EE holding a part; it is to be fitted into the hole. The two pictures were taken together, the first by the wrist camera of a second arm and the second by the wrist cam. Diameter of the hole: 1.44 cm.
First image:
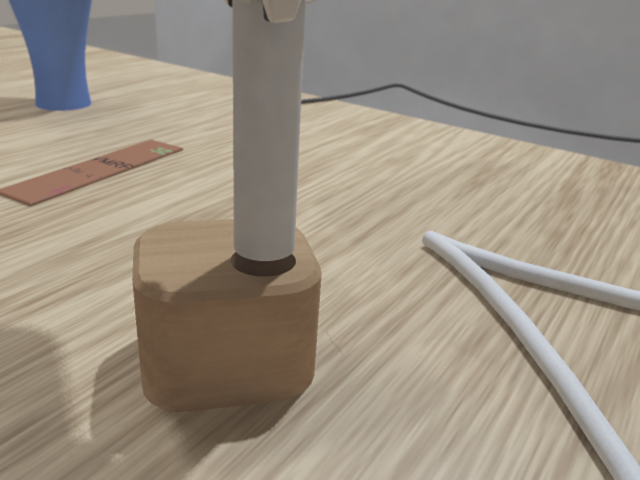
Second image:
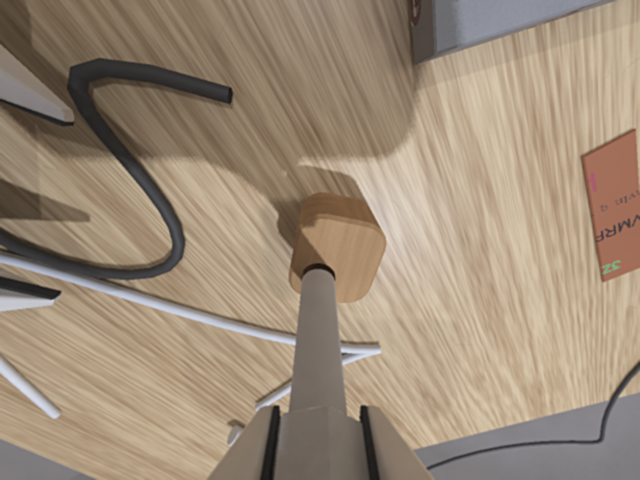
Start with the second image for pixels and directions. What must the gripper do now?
It's lined up and straight, so push it straight in.
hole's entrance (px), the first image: [263, 260]
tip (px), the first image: [264, 246]
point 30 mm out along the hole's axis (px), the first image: [266, 126]
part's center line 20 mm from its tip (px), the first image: [266, 158]
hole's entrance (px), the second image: [318, 277]
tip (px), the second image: [318, 282]
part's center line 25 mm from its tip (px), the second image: [317, 333]
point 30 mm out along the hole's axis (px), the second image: [317, 337]
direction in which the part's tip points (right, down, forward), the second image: [-0.01, -0.46, 0.89]
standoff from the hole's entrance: 3.4 mm
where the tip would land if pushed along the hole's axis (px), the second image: [318, 277]
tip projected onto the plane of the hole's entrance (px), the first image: [264, 260]
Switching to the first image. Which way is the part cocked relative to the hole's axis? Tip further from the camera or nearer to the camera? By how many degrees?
0 degrees
